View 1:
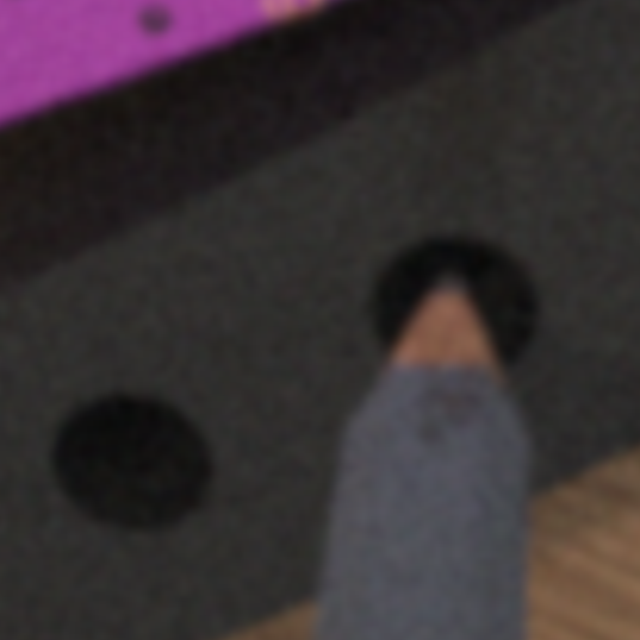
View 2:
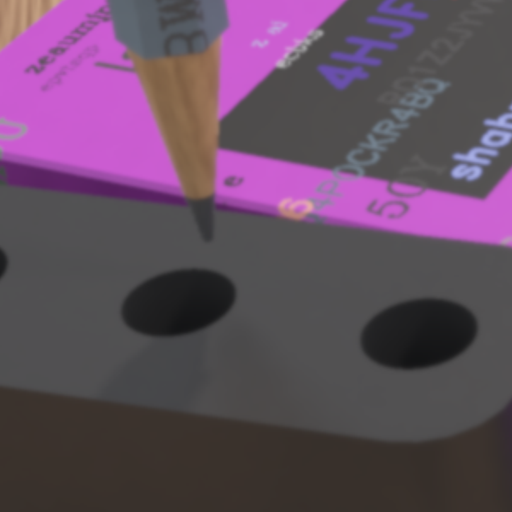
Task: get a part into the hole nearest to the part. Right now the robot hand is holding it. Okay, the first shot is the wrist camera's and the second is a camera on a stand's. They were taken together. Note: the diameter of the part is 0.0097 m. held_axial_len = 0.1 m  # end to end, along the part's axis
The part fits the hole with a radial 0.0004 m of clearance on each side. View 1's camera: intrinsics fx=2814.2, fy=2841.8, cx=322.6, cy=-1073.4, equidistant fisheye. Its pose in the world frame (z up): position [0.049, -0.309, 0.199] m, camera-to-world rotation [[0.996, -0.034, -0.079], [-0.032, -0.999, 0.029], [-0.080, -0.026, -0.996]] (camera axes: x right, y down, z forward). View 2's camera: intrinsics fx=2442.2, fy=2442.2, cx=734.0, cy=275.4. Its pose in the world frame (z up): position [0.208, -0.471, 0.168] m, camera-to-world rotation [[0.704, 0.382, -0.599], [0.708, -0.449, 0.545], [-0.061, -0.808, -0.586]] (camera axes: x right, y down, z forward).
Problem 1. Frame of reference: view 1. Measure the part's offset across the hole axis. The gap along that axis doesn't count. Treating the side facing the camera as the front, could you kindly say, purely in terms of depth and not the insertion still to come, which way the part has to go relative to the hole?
Toward the back

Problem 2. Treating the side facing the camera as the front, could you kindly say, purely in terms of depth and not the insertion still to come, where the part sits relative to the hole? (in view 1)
In front of it

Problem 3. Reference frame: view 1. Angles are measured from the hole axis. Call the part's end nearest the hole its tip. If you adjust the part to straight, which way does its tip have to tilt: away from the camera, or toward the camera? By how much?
Toward the camera, 3 degrees

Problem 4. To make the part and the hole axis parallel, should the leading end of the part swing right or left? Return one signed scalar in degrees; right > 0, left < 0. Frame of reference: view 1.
0
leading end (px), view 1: (450, 282)
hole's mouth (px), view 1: (454, 310)
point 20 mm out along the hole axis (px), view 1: (440, 467)
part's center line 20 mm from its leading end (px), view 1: (438, 425)
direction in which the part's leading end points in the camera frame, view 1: [0.07, 0.08, 0.99]
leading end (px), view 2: (207, 239)
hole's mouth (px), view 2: (178, 302)
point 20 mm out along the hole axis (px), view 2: (133, 114)
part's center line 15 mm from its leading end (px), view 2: (183, 94)
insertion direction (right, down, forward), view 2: [0.06, 0.81, 0.59]
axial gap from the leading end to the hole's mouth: 4.7 mm
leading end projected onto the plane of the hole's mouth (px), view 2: (217, 281)
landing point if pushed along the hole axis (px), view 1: (453, 249)

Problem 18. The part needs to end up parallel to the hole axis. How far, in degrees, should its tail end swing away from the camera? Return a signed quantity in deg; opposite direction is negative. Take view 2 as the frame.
-1
